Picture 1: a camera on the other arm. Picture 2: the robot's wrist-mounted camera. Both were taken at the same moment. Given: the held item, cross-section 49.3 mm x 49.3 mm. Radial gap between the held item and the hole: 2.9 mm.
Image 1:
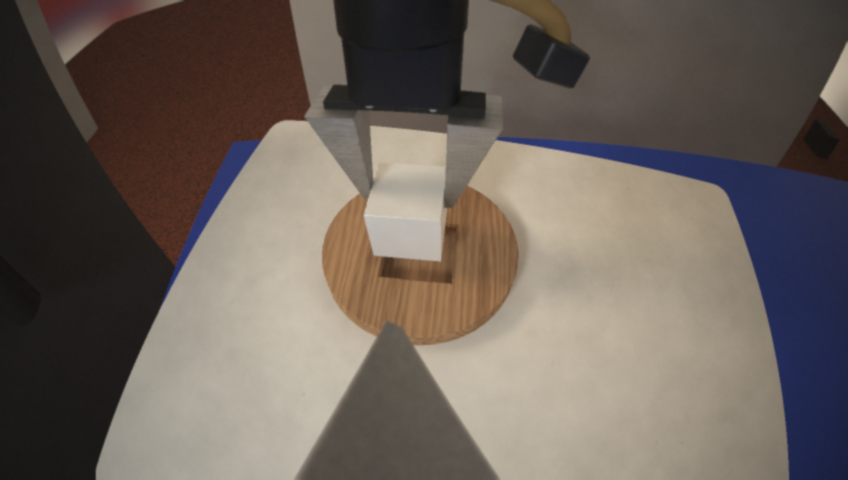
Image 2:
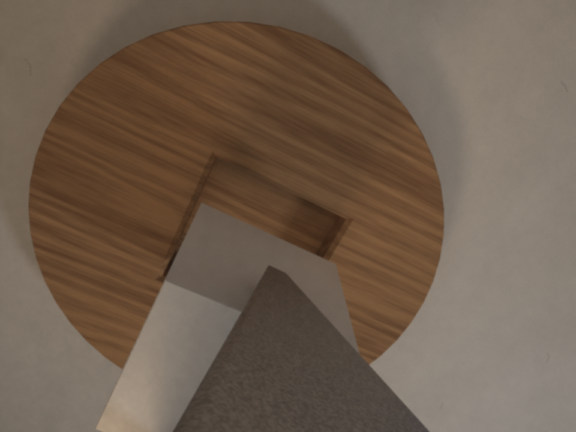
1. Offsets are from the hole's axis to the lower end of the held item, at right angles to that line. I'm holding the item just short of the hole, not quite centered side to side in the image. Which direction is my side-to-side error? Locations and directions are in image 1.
Leftward.

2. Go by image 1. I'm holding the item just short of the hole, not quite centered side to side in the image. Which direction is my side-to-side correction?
Rightward.

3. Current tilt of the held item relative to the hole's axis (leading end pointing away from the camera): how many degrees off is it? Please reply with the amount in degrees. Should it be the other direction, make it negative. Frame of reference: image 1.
1.2

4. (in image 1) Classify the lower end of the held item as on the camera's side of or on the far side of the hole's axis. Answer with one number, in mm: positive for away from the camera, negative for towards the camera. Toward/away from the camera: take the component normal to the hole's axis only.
1

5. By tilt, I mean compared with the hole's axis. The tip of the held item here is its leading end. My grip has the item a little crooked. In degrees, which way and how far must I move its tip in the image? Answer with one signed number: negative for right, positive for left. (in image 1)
2.0°

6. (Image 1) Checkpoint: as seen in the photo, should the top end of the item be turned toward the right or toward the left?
right

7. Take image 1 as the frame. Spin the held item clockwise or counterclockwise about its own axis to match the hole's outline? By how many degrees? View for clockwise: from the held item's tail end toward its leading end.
counterclockwise, 0.7°

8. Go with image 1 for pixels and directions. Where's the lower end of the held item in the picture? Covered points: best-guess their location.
(411, 231)

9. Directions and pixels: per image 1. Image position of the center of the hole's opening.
(420, 249)

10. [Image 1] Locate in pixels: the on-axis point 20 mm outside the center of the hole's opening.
(419, 234)

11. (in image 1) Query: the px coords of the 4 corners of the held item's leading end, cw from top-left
(386, 204), (447, 209), (440, 261), (373, 255)

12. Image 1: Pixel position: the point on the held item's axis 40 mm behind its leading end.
(408, 196)

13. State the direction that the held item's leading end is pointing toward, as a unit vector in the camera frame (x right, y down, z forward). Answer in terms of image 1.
[0.04, 0.59, 0.81]

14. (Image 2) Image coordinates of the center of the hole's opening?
(251, 249)

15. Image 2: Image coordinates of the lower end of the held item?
(239, 290)

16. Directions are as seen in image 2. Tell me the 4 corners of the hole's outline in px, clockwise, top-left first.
(215, 157), (347, 220), (283, 328), (161, 277)

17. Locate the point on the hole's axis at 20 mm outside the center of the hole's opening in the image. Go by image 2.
(248, 274)

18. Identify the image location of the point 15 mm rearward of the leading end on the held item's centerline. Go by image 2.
(235, 317)

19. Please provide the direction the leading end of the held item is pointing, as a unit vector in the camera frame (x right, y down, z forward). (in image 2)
[-0.02, -0.39, 0.92]

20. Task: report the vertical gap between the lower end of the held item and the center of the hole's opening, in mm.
22 mm

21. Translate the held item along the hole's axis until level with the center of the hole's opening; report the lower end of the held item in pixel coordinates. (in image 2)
(244, 262)

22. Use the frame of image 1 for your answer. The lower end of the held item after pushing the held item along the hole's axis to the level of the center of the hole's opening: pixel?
(412, 248)

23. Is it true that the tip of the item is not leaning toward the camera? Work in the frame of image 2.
No

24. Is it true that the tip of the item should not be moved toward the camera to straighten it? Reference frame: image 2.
Yes

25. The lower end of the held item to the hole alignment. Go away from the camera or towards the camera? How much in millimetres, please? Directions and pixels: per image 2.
towards, 6 mm

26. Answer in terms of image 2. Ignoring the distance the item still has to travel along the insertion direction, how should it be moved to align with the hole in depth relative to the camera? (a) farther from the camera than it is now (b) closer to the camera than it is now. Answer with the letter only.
b

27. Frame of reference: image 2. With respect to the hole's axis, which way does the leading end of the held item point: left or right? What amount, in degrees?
left, 0.9°
